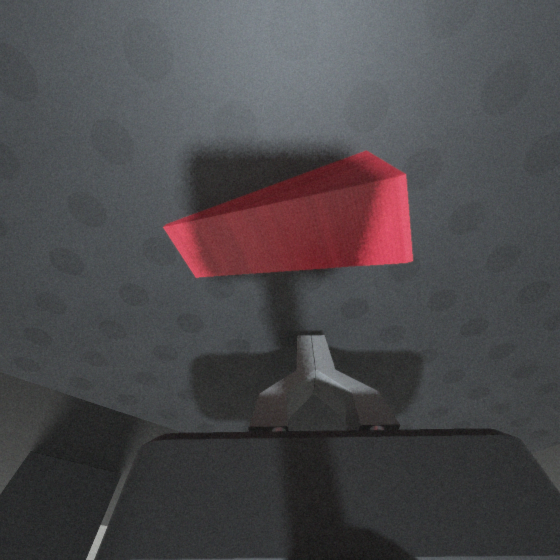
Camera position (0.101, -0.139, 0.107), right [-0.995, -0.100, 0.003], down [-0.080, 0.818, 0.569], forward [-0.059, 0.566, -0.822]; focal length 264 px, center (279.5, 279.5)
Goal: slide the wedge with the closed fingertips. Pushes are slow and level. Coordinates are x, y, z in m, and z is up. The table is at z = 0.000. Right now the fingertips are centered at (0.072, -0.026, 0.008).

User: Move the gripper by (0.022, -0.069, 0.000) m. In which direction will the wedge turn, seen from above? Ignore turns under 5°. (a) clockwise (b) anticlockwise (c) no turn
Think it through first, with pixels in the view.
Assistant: The push goes from (310, 347) to (285, 230).
In the view, it goes mostly up.
The center of mass is at (299, 223). Projected to the push's height, it's at (298, 218).
The push's line passes left of the center of mass.
Pushing up, left of the center of mass, turns it clockwise.
Answer: a

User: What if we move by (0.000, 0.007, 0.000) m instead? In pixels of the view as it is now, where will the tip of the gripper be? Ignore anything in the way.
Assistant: (308, 355)
